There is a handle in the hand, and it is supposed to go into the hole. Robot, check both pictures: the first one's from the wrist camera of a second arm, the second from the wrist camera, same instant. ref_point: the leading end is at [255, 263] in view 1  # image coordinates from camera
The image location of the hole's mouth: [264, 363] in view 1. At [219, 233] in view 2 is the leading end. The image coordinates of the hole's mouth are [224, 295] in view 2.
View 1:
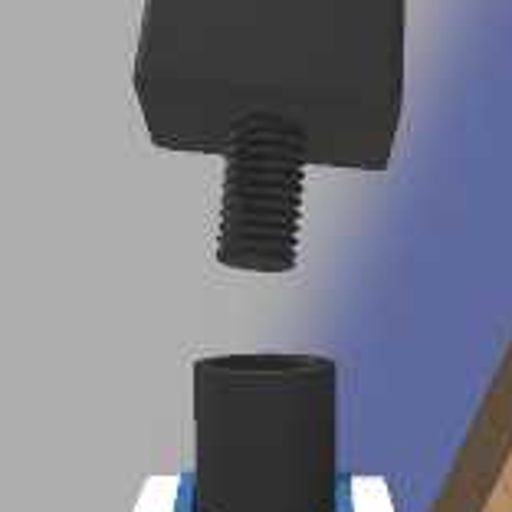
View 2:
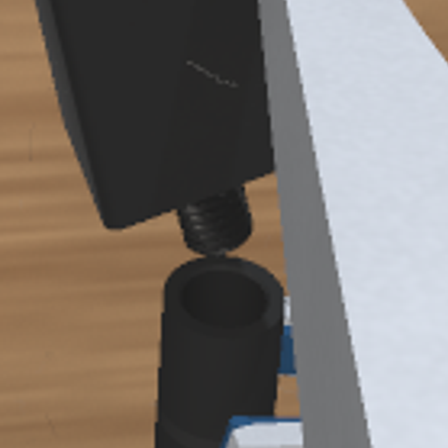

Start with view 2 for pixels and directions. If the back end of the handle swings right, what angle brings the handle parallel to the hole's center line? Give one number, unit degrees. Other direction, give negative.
17
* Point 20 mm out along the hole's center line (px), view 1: [262, 149]
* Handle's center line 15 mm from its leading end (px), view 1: [270, 109]
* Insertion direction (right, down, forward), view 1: [0.00, 0.97, 0.24]
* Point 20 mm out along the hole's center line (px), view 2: [236, 145]
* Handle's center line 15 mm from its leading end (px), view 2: [186, 118]
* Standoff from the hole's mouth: 9.3 mm
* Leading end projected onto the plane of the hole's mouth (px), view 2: [214, 302]
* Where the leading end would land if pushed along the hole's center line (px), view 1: [256, 361]
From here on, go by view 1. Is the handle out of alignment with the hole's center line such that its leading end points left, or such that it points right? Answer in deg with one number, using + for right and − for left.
-6
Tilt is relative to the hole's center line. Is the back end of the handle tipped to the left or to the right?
right
